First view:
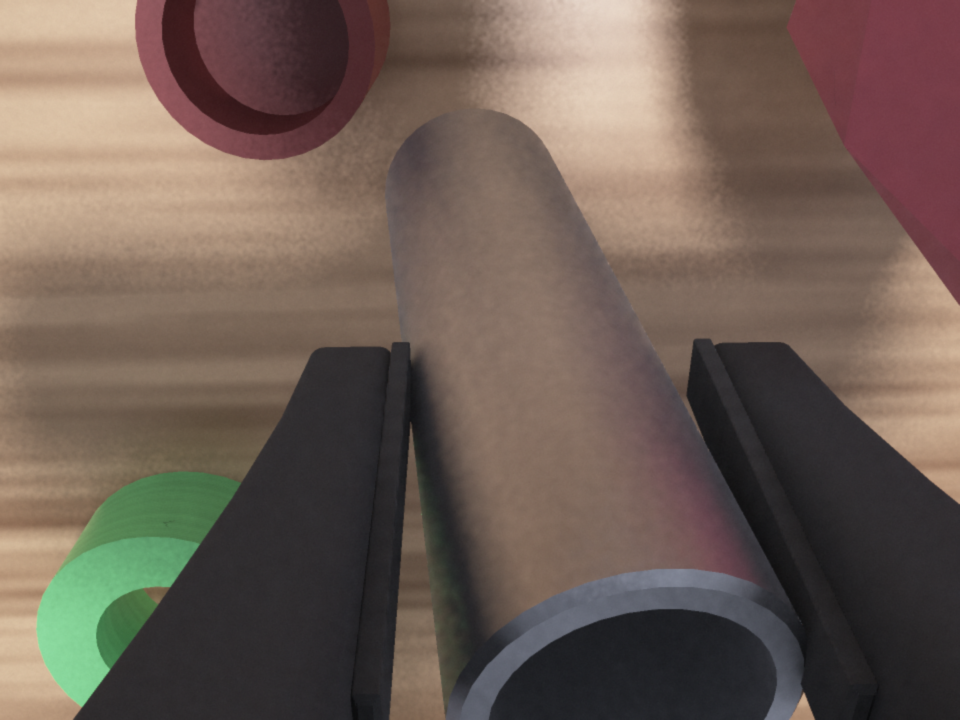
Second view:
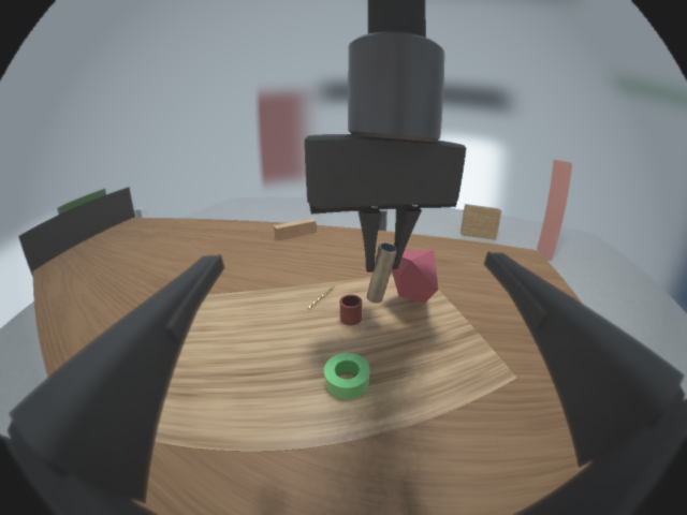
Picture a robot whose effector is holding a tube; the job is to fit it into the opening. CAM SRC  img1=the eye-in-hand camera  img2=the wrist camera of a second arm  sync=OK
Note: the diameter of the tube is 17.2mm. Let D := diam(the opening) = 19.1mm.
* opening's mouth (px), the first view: [255, 41]
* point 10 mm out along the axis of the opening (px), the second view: [350, 293]
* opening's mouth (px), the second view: [350, 301]
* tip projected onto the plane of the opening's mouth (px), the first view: [470, 170]
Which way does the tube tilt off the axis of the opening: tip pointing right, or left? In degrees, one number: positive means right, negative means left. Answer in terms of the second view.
-8.5
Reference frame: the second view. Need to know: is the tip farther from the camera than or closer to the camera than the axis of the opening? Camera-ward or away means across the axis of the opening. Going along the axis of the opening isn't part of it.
closer
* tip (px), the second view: [374, 297]
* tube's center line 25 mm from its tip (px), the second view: [379, 278]
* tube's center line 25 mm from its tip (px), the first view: [511, 320]
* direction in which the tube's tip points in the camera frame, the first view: [-0.13, -0.54, 0.83]
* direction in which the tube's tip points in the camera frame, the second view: [-0.12, 0.83, 0.55]
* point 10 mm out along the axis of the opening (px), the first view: [234, 51]
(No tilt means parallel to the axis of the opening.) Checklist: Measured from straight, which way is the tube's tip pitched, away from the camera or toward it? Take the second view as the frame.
The tip is pitched 7.0° away from the camera.
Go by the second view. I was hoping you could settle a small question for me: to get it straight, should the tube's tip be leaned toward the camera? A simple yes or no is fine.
Yes
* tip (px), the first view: [471, 193]
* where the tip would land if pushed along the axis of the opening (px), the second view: [374, 305]
